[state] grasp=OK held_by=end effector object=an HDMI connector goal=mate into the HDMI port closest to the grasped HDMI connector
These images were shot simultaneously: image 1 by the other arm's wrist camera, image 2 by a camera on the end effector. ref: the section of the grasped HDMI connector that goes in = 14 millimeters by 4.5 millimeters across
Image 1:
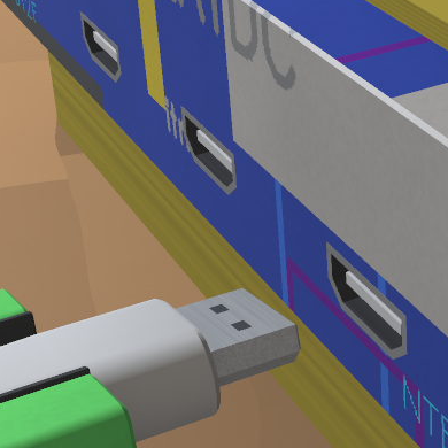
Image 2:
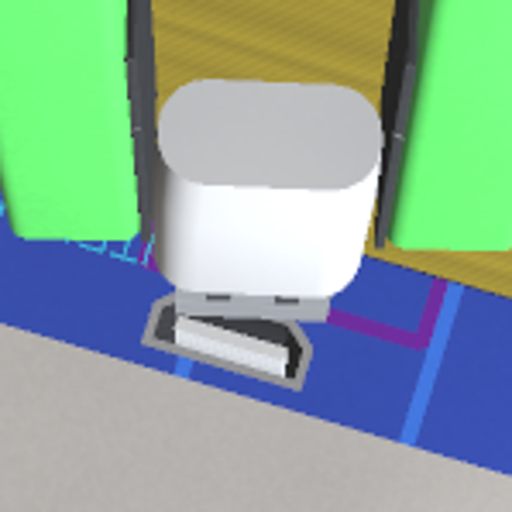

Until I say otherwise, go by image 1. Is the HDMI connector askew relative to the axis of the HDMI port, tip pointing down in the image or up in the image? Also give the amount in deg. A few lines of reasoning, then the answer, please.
Tip at (273, 325)
10 mm back along its center line: (178, 356)
If it were straight, that would be at (180, 358)
The difference has a component of 2.4 px up in the image
At about 10.44 px/mm, that's 2.4 / 10.44 = 0.2 mm
Its tail end leans asin(0.2 / 10) = 1° that way, so its tip points down in the image
=> Down, 1°
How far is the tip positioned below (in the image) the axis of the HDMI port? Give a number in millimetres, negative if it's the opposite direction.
-1.2
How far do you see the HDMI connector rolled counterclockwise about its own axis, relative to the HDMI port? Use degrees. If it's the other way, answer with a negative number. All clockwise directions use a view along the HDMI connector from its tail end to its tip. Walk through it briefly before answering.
Across its tip, its midline runs from (269, 304) to (277, 346)
Matched to the HDMI port, that would run from (272, 306) to (274, 344)
So it's rolled about 15° counterclockwise
=> 15
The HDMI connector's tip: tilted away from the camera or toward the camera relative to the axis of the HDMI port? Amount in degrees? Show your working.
If it were straight, the HDMI connector would be seen about 71° from end-on
It's seen about 72° from end-on
Its tail end leans 72 - 71 = 1° away from the camera, so its tip points toward the camera
=> Toward, 1°
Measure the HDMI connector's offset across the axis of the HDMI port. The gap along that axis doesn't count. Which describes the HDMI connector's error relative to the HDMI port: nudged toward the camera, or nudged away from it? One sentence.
It's nudged away from the camera.
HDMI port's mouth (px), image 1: (365, 305)
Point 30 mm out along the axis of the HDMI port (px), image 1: (81, 406)
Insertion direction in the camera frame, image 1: [0.86, -0.24, 0.46]
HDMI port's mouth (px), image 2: (230, 334)
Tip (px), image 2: (251, 295)
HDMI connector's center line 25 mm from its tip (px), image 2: (267, 153)
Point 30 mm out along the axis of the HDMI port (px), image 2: (233, 172)
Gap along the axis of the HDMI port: 9.5 mm
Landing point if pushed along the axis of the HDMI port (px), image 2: (249, 340)
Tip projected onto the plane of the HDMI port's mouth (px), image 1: (356, 296)
